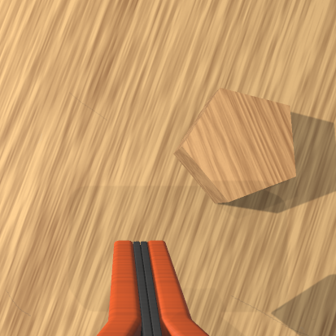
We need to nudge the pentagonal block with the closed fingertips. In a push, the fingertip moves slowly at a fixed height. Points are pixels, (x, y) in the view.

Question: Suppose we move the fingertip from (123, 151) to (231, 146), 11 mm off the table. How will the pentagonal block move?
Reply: It slides along with almost no turn.

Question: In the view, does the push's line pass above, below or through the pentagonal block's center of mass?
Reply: Through it

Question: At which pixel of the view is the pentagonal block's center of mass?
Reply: (235, 147)
